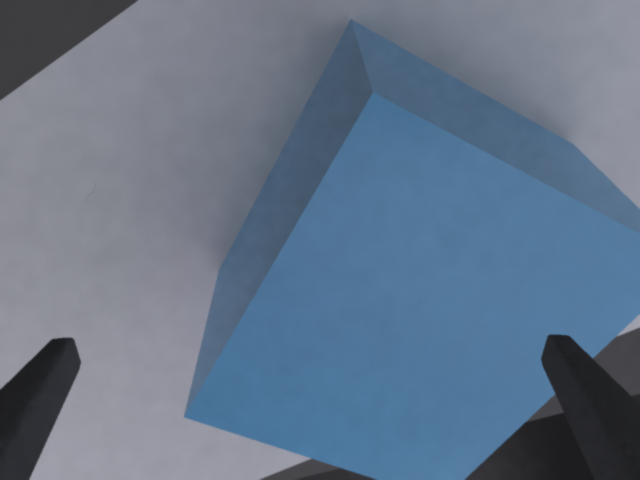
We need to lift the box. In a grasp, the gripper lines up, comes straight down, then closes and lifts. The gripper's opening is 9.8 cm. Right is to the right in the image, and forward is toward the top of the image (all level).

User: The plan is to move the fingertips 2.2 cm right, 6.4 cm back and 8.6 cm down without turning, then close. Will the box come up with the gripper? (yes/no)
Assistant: no

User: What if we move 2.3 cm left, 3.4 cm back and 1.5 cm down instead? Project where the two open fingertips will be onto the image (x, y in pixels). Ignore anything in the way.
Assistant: (41, 408) and (412, 405)

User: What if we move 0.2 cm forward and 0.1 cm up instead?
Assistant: (73, 347) and (548, 344)

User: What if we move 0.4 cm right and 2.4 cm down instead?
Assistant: (127, 283) and (525, 281)

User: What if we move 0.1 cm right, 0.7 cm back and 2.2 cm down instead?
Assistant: (119, 310) and (512, 308)

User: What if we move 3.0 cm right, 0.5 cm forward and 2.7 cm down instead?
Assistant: (234, 256) and (630, 255)

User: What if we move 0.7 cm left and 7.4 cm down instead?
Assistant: (138, 189) and (443, 188)

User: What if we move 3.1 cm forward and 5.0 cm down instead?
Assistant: (118, 122) and (501, 122)
